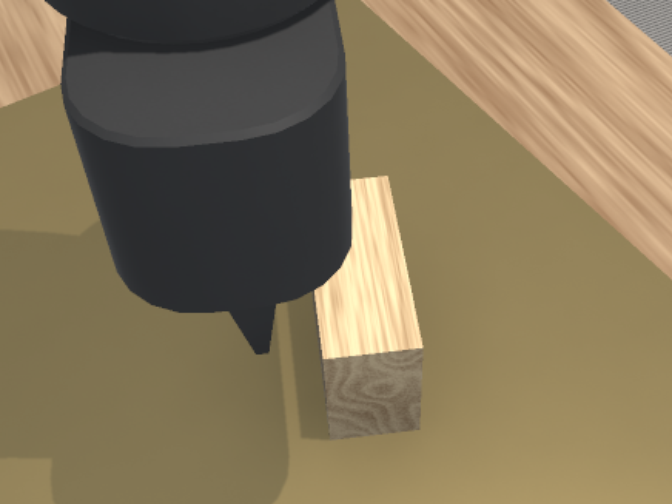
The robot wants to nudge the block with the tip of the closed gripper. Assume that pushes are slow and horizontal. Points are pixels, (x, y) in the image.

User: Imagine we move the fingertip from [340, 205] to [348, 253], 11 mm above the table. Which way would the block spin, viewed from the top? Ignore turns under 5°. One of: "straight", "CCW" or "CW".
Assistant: straight
